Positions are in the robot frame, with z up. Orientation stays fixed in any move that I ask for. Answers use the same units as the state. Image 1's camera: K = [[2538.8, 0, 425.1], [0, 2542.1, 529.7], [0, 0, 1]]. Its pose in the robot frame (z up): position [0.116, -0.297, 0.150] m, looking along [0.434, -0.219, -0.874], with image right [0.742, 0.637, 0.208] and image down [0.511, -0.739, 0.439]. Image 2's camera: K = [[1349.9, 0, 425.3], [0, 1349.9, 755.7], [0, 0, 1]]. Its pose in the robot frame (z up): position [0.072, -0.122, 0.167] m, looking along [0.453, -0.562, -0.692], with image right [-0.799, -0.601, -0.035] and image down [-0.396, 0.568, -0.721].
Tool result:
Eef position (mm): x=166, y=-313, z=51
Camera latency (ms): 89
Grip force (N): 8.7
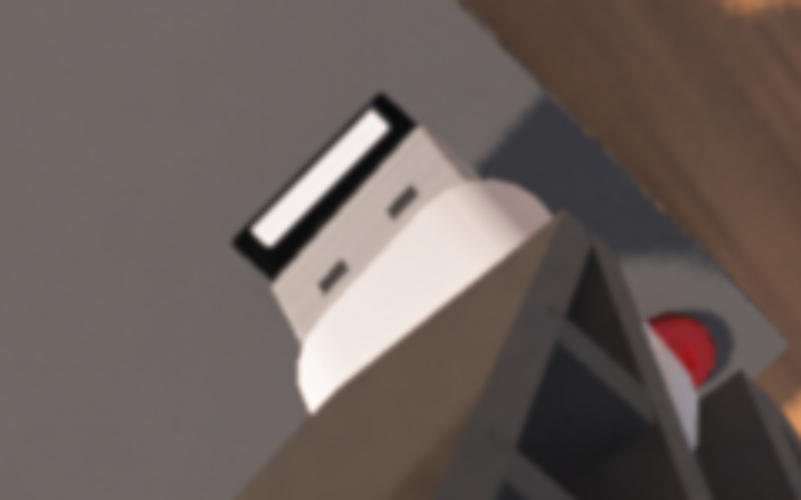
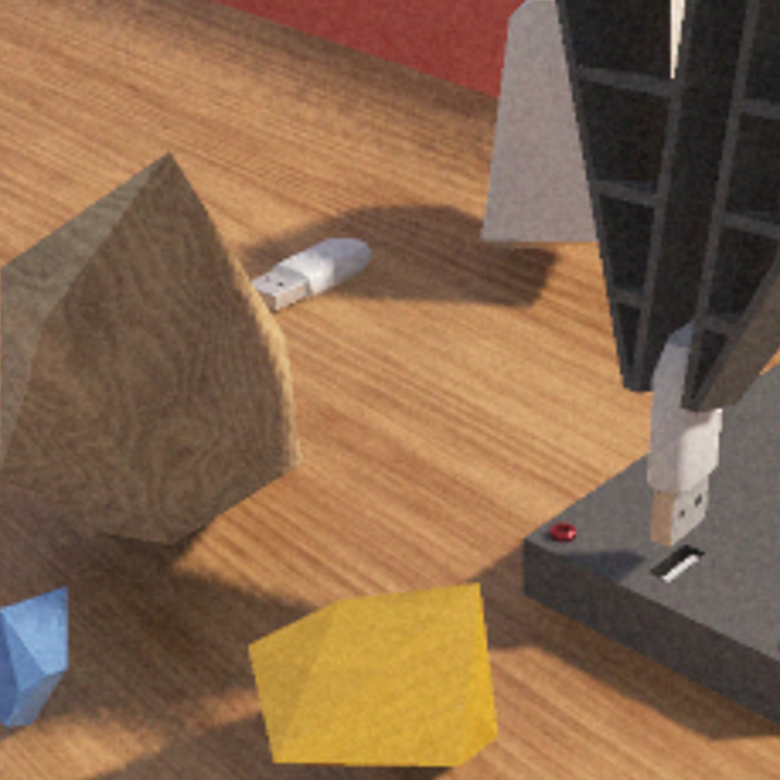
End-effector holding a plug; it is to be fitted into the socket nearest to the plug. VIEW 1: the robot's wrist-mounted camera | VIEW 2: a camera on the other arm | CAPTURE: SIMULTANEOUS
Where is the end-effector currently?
x=166, y=-313, z=51

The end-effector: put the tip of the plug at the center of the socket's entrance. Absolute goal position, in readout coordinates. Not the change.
x=166, y=-314, z=43
